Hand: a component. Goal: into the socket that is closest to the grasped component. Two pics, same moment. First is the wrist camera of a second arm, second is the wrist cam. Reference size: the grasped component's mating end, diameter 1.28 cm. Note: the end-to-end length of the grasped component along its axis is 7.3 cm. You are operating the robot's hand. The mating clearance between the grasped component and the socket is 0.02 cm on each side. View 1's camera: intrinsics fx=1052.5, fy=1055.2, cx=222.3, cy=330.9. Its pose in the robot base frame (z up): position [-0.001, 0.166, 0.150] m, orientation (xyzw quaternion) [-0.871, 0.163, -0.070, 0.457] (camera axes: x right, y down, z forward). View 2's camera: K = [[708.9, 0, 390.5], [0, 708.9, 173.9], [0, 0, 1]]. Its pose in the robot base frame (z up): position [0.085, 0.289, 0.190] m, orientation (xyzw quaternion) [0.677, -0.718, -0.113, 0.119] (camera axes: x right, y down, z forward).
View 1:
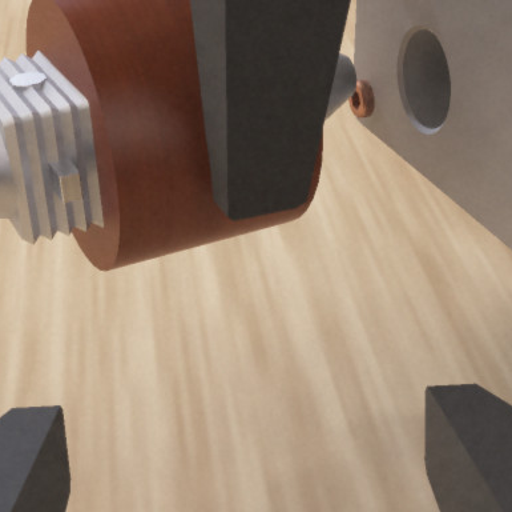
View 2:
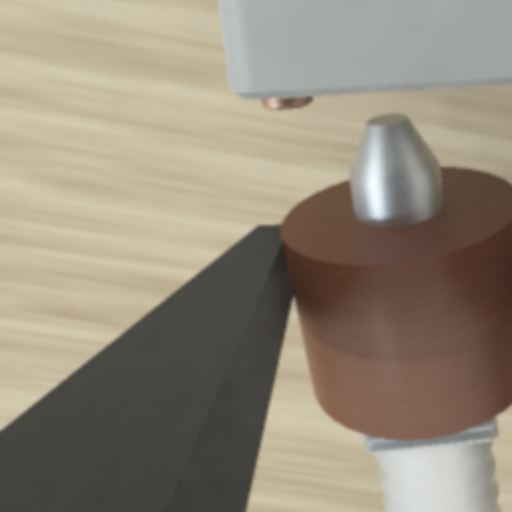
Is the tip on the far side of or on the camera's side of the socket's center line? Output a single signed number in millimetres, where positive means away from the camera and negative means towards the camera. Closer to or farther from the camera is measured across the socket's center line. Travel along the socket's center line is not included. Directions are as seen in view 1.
4.8
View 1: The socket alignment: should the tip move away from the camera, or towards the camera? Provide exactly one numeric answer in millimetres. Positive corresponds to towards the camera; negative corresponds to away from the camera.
4.8
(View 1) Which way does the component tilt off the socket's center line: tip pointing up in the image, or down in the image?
up
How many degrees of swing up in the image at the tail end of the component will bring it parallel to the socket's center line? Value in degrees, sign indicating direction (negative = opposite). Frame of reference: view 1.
2
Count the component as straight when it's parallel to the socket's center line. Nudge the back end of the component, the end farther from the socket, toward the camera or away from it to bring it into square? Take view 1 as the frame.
Away from it
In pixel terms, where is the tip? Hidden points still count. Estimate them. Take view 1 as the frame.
[345, 75]
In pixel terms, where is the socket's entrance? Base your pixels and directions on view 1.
[422, 80]
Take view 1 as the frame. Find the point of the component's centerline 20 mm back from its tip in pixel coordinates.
[212, 105]
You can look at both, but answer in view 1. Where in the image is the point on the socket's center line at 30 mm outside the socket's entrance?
[213, 117]
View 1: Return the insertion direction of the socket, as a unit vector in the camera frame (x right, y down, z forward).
[0.94, -0.22, 0.27]
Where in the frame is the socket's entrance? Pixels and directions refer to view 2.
[423, 52]
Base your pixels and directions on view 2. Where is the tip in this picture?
[386, 119]
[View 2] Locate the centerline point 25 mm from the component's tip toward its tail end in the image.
[410, 280]
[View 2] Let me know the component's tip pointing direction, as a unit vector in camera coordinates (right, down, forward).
[-0.14, -0.93, -0.33]
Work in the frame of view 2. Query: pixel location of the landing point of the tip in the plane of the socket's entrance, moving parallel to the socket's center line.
[383, 54]
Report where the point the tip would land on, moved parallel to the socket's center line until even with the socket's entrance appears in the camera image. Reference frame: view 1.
[403, 65]
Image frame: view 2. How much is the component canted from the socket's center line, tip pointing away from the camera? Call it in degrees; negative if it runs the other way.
-1
